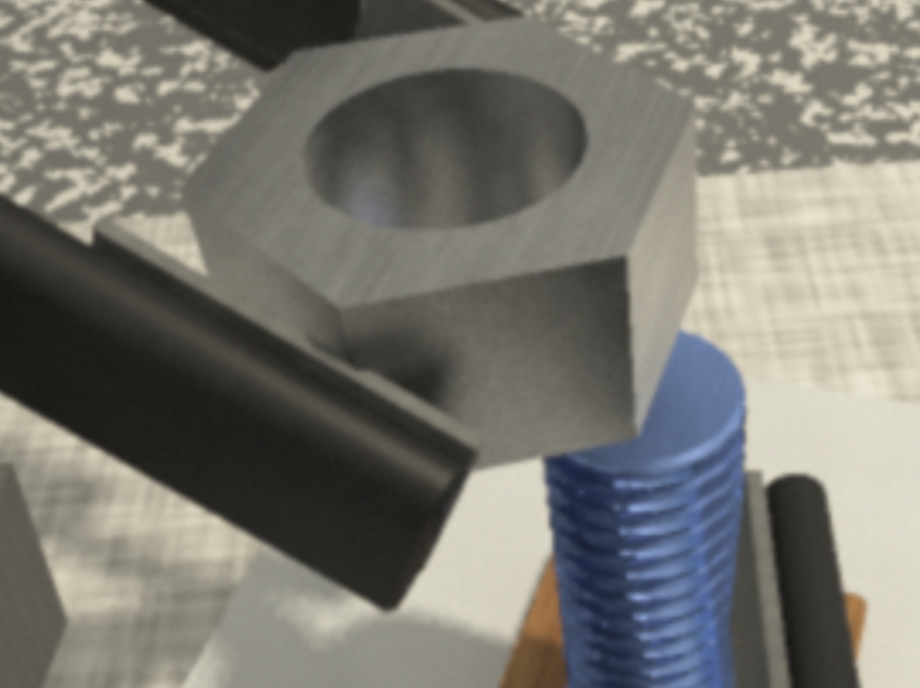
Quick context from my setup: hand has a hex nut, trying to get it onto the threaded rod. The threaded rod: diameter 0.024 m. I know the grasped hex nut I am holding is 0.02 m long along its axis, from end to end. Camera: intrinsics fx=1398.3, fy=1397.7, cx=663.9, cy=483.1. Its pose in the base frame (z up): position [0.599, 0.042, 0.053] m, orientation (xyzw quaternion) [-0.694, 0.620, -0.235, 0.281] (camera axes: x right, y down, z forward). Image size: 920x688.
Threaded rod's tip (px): (640, 389)
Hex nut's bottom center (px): (474, 326)
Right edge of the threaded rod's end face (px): (738, 380)
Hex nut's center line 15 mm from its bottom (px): (454, 196)
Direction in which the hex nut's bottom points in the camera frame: [0.02, 0.68, 0.73]
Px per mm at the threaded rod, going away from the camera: 6.3
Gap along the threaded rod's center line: 17.3 mm
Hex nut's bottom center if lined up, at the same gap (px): (634, 263)
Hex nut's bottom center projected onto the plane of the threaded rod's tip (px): (494, 452)

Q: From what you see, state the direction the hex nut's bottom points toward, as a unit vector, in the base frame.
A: [0.00, 0.00, -1.00]

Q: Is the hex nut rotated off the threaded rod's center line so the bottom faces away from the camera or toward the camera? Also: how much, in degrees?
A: 0 degrees

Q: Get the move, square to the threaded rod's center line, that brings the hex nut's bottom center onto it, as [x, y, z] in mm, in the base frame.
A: [11.1, -13.9, 0.0]

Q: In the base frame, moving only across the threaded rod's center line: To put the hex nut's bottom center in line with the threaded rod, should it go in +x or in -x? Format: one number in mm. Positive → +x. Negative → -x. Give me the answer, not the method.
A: 11.1

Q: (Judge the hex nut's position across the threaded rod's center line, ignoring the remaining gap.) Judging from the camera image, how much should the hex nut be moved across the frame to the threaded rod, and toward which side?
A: 16.1 mm toward the right

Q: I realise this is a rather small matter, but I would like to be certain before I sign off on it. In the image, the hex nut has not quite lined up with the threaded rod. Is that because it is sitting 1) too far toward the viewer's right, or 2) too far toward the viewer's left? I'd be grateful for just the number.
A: 2

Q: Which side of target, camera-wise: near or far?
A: Near.

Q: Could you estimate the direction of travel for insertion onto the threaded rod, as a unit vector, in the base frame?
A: [0.00, 0.00, -1.00]
